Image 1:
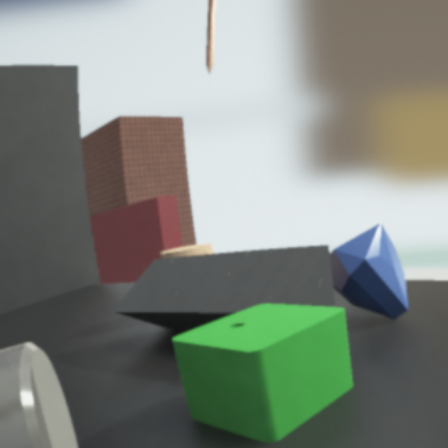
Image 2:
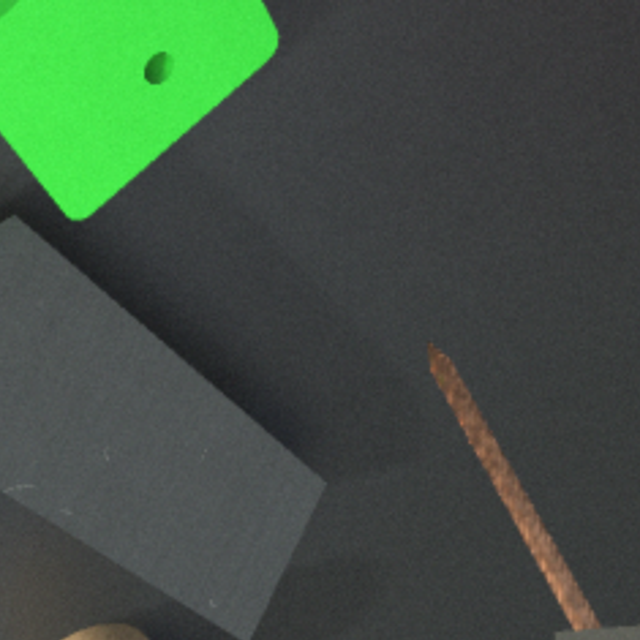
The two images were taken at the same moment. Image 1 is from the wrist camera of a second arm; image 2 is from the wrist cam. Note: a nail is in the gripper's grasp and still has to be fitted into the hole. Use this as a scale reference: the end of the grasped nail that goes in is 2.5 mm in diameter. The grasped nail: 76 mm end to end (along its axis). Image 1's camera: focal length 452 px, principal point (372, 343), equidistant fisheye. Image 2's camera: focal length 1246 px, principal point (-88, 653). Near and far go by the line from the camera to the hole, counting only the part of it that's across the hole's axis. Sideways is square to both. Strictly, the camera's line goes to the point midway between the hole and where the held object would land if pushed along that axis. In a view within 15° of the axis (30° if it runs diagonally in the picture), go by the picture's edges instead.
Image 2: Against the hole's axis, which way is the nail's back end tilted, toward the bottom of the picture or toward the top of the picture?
down
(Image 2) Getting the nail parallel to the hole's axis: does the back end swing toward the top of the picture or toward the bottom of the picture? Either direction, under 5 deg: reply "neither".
up
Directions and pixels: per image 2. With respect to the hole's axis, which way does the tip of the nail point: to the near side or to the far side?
near side
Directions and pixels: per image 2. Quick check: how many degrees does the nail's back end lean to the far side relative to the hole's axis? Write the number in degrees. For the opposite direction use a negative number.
6
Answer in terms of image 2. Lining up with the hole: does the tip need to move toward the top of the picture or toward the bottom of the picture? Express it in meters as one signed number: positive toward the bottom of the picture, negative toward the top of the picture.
-0.0005
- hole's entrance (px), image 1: (237, 325)
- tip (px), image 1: (209, 74)
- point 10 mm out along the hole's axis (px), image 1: (232, 294)
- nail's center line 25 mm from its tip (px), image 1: (211, 13)
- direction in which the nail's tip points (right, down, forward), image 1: [0.10, 0.99, 0.09]
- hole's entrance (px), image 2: (159, 68)
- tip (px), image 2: (428, 343)
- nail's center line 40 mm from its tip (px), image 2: (581, 616)
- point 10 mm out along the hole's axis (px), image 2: (185, 94)
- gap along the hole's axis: 0.0810 m
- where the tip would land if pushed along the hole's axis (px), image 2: (156, 70)
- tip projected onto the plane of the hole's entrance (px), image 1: (238, 324)
